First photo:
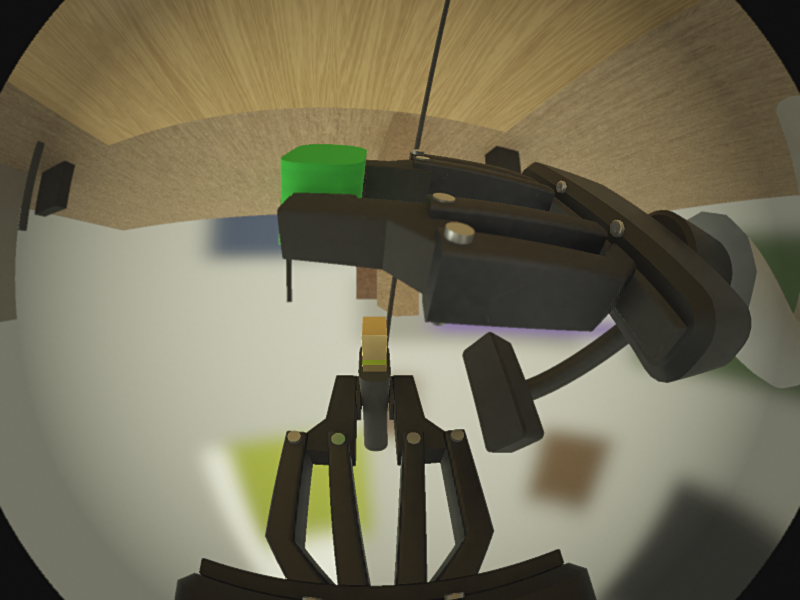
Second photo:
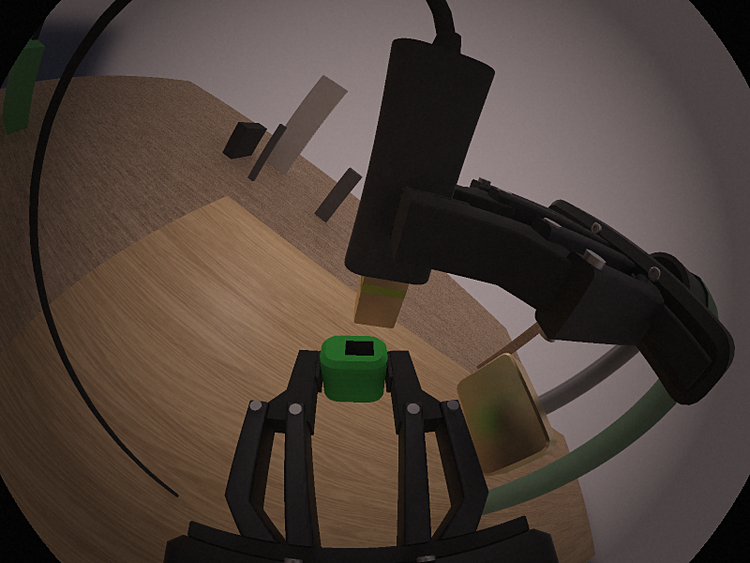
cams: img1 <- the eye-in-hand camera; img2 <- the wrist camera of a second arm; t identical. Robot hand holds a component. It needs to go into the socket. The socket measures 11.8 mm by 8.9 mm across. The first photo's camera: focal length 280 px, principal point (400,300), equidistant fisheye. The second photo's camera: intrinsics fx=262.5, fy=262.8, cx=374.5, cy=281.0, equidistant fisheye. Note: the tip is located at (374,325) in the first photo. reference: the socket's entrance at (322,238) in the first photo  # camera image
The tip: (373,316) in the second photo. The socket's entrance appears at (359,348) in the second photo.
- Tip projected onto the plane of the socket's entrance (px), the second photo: (369,382)
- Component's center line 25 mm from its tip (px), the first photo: (374,375)
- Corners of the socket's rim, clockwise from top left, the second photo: (345,340), (373,341), (374,355), (344,355)
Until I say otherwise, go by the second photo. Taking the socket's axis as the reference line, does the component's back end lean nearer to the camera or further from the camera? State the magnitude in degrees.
Nearer, 5 degrees
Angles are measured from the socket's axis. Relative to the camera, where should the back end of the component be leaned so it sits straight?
Away from the camera
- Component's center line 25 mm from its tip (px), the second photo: (394,239)
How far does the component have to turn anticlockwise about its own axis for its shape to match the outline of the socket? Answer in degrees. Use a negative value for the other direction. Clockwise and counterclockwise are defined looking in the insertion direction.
0
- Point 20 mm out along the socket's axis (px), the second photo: (360,308)
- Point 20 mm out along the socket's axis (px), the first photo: (322,291)
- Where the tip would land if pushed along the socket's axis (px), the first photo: (384,250)
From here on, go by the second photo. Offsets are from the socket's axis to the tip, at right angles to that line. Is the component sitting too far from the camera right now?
No
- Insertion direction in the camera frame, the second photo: [-0.05, 0.88, 0.47]
